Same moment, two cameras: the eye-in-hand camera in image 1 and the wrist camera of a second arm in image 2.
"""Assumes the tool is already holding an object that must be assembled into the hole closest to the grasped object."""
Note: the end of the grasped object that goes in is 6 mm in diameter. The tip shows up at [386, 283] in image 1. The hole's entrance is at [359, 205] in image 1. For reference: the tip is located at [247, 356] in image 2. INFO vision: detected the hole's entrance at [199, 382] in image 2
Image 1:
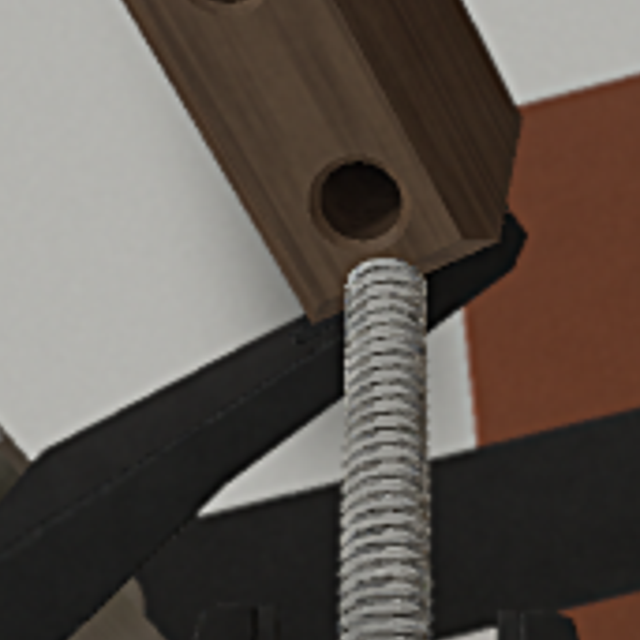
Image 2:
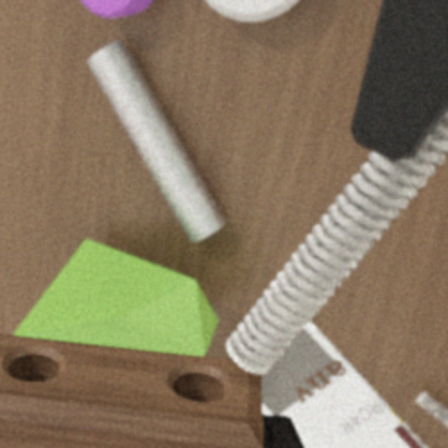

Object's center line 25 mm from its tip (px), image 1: [385, 568]
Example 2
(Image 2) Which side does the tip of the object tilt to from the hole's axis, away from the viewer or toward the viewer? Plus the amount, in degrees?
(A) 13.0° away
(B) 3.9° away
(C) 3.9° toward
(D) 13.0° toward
B
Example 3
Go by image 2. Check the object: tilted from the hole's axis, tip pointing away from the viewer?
Yes
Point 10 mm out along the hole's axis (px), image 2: [208, 309]
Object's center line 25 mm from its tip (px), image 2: [385, 184]
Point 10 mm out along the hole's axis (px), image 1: [338, 256]
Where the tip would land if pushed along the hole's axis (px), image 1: [393, 260]
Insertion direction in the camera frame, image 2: [-0.04, 0.84, 0.54]
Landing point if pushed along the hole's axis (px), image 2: [242, 386]
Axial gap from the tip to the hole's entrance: 4 mm
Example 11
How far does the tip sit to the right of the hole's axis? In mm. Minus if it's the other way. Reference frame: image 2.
5
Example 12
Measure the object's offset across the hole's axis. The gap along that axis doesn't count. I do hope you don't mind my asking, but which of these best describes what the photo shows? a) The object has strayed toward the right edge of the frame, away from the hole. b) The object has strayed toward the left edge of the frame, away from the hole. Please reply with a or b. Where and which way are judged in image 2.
a
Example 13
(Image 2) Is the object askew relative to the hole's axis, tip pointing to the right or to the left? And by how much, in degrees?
Left, 24.2°
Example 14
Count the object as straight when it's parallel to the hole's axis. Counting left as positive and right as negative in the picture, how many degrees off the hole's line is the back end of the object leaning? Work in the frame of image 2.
-24.2°
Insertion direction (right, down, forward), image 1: [0.13, -0.49, 0.86]
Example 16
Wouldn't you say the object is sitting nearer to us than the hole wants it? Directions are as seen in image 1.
No
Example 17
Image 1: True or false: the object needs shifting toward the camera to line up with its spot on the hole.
True
